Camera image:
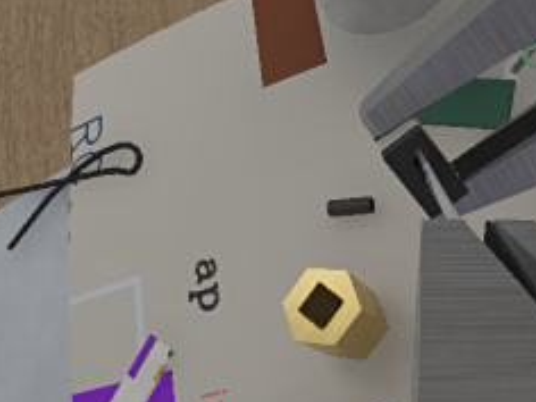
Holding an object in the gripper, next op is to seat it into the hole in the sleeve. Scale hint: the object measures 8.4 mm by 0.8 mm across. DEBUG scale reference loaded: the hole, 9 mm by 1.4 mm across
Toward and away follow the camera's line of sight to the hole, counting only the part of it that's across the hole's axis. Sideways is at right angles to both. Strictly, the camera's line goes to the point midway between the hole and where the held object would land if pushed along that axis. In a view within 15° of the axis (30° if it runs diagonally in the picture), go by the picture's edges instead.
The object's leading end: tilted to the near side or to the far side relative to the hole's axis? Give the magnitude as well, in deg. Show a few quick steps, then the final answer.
If it were straight, the object would be seen about 19° from end-on
It's seen about 19° from end-on
Its tail end leans 19 - 19 = 0°
Answer: 0 degrees
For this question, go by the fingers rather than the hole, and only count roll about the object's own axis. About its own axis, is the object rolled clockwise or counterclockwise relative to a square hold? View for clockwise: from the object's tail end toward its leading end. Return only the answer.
Counterclockwise
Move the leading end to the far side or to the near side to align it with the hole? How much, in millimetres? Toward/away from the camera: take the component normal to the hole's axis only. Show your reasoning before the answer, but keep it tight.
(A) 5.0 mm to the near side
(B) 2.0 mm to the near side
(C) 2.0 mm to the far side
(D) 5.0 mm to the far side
Leading end at [423, 166], hole at [426, 175]
Gap along the axis ≈ 0.2 mm
Pushed straight in, it lands at [423, 166]
Its miss has a component of 9.1 px to the near side
Scale that way ≈ 4.44 px/mm
Offset = 9.1 / 4.44 = 2.0 mm
Answer: C
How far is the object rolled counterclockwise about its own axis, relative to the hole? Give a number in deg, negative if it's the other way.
-18
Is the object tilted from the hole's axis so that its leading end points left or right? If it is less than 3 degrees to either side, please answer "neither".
neither
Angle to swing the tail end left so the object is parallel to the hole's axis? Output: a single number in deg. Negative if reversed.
0
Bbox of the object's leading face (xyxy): [415, 148, 431, 184]
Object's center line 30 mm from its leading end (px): [451, 216]
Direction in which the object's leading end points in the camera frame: [-0.01, -0.44, 0.90]
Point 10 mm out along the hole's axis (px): [434, 189]
